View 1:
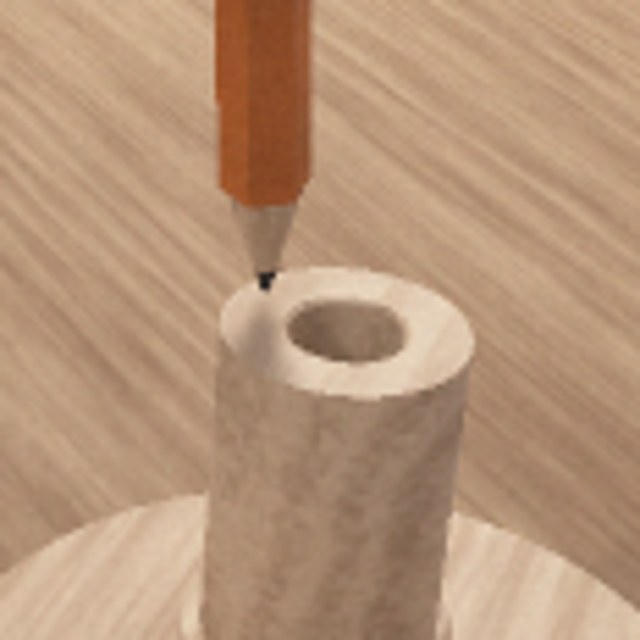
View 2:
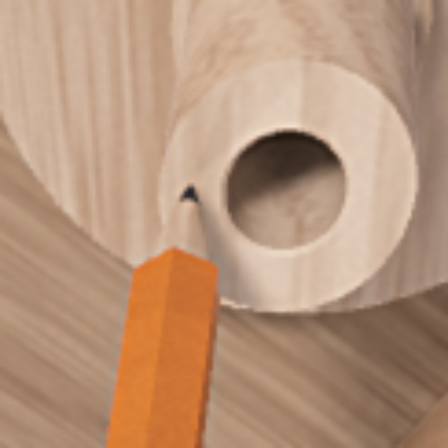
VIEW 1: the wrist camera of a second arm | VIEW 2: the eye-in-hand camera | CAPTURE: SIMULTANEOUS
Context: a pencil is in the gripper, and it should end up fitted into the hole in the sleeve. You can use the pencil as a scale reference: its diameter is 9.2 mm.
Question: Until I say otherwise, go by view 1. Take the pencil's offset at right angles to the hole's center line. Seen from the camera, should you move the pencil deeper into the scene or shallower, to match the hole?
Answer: Shallower
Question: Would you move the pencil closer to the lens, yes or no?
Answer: Yes
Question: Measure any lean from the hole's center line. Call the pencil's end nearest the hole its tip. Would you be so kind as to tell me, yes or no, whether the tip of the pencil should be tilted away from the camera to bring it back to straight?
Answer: No
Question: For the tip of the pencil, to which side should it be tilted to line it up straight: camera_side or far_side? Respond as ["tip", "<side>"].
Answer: ["tip", "camera_side"]
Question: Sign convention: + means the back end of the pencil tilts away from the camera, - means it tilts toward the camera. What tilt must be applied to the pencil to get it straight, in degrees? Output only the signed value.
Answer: +10
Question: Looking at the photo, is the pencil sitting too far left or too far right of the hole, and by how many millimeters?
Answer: Too far left, 8.5 mm
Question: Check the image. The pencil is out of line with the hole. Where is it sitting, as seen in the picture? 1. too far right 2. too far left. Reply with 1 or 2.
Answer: 2
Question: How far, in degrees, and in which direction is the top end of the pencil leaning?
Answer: 4° to the left
